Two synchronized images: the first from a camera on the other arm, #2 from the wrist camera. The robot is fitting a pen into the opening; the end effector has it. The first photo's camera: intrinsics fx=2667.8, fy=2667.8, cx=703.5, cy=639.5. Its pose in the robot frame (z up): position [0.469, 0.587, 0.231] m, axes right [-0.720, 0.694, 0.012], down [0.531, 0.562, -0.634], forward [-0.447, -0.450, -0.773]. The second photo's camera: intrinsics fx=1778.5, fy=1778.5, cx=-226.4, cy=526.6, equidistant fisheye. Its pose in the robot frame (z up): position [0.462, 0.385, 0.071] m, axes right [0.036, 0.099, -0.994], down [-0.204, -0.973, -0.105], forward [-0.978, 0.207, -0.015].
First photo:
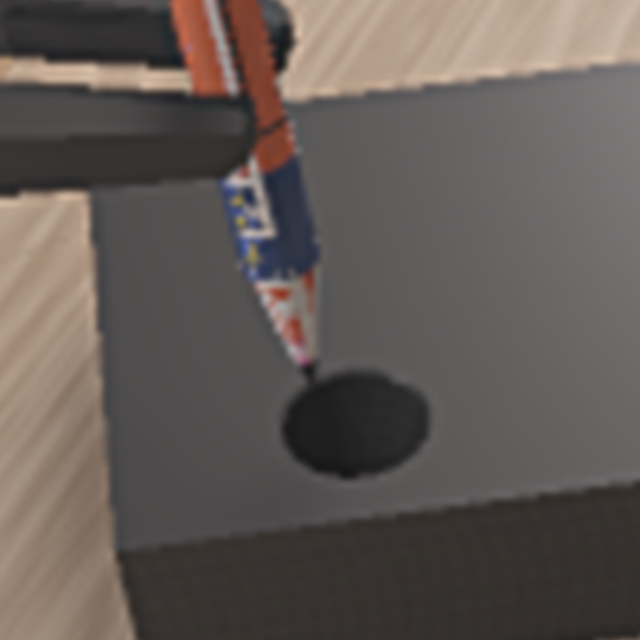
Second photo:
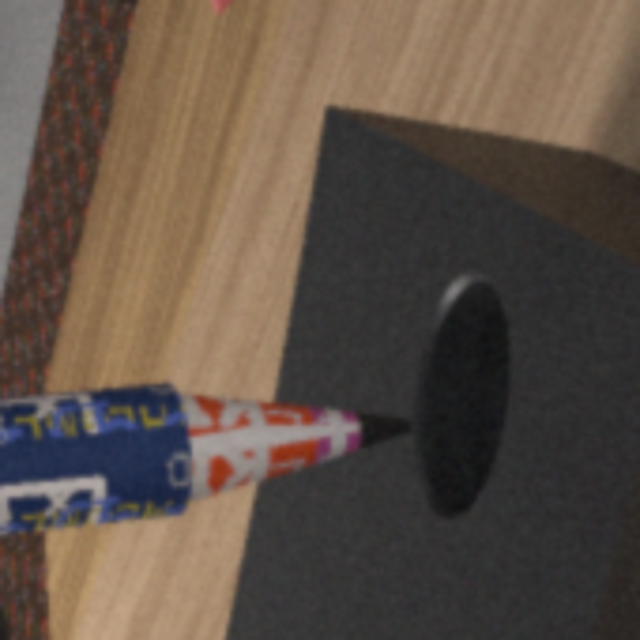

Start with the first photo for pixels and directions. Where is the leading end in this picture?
(314, 387)

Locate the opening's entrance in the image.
(355, 422)

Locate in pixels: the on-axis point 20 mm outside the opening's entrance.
(337, 283)

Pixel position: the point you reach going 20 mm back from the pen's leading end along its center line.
(272, 225)

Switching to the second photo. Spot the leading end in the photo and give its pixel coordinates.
(409, 425)

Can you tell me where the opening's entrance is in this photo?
(459, 395)

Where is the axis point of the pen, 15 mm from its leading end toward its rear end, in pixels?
(187, 447)

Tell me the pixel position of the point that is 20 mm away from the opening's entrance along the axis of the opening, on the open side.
(170, 357)

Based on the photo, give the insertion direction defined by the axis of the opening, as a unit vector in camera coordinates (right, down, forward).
[0.99, 0.10, 0.01]

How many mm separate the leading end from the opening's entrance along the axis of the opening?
5 mm

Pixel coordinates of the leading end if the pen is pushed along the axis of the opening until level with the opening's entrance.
(473, 434)

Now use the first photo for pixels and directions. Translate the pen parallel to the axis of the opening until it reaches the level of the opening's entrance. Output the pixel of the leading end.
(318, 417)

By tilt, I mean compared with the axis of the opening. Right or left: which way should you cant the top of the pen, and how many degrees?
Right, 5.3 degrees

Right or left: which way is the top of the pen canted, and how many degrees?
Left, 5.3 degrees

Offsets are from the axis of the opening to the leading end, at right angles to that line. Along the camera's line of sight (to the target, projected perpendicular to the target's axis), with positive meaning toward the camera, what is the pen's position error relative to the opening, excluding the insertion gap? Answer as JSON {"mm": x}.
{"mm": -1}

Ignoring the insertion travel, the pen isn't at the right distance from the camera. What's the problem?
It's too far from the camera.

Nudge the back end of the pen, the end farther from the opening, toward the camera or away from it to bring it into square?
Toward the camera

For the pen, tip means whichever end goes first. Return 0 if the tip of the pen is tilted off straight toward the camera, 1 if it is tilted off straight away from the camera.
0

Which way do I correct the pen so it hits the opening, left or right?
right

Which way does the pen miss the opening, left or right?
left
